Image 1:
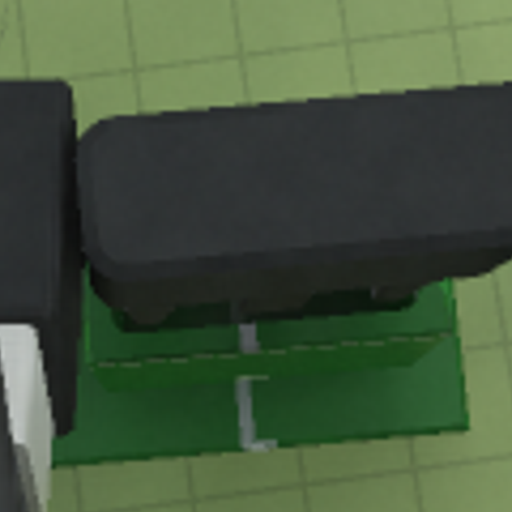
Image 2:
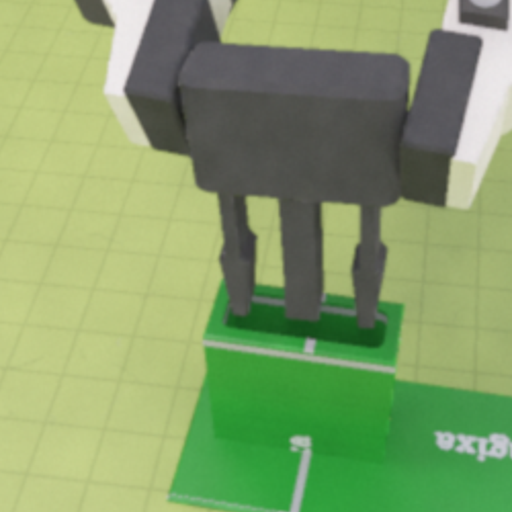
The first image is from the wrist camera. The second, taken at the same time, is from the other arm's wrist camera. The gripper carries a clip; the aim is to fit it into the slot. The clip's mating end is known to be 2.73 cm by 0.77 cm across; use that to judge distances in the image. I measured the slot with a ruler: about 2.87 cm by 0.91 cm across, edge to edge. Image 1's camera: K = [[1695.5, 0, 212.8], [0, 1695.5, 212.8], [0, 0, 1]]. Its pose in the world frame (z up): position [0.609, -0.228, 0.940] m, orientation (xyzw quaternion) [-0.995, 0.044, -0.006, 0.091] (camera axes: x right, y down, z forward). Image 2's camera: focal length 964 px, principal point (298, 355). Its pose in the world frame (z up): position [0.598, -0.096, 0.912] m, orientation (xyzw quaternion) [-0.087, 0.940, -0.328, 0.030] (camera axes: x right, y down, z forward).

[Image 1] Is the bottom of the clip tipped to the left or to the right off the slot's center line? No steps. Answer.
Left
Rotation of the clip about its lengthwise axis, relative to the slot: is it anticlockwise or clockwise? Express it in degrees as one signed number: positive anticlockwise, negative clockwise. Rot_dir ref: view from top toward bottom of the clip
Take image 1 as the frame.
1
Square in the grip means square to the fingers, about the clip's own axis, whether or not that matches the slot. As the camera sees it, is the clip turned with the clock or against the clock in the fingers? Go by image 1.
against
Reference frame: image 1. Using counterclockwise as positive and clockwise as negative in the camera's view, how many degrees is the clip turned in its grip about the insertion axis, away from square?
+6°
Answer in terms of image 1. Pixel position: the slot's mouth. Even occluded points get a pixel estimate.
(262, 273)
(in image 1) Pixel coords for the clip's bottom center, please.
(264, 270)
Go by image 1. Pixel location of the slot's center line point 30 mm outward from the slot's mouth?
(276, 215)
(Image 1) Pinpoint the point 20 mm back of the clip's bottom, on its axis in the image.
(284, 238)
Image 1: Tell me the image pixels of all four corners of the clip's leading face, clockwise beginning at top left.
(125, 241), (392, 216), (402, 299), (133, 325)
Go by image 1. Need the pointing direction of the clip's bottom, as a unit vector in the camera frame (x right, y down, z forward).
[-0.05, 0.16, 0.99]
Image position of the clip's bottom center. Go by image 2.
(305, 304)
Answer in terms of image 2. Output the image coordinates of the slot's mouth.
(305, 318)
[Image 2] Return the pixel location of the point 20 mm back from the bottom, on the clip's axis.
(301, 217)
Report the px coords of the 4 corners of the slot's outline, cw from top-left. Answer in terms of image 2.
(231, 288), (389, 310), (382, 350), (219, 326)
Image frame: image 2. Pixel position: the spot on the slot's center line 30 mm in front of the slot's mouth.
(306, 189)
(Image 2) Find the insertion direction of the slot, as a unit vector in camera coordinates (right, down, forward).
[0.00, 0.62, 0.78]
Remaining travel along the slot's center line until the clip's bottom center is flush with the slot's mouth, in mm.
3.4 mm
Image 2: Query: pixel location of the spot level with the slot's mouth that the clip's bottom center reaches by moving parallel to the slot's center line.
(305, 317)
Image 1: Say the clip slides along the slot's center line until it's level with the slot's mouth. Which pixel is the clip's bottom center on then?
(263, 275)
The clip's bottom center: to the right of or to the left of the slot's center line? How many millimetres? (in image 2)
0.0 mm
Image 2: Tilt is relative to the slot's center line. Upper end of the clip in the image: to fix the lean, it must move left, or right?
right
